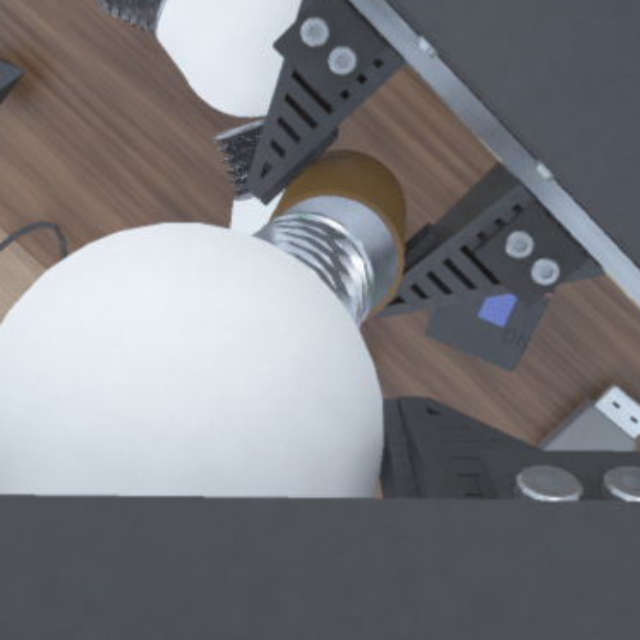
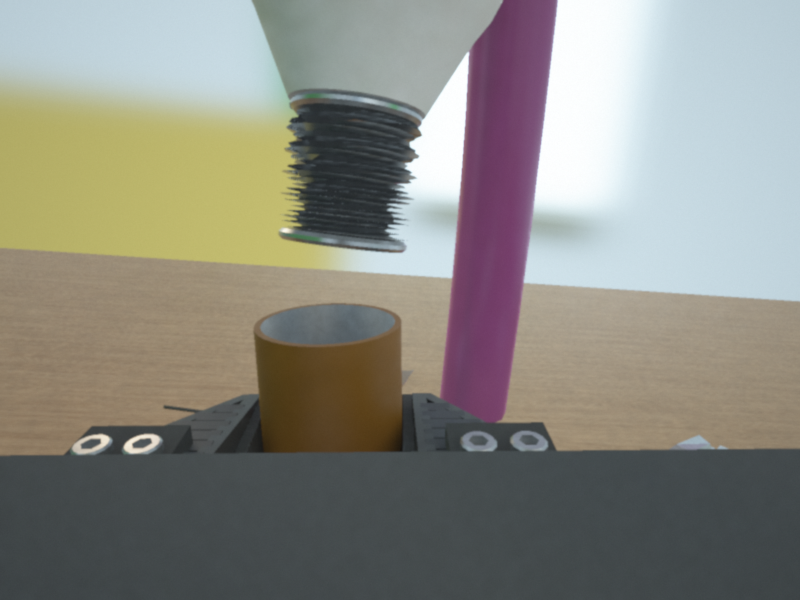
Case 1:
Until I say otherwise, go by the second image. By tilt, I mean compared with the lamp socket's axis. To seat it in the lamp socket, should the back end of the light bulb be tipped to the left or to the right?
left
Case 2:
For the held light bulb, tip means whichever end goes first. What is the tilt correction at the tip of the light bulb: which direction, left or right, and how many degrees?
Right, 8°
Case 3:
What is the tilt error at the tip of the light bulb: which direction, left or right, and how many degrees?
Left, 8°
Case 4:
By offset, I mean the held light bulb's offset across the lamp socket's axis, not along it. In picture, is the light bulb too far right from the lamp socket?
Yes
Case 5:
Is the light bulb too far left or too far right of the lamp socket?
right
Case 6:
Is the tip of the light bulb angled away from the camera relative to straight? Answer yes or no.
no
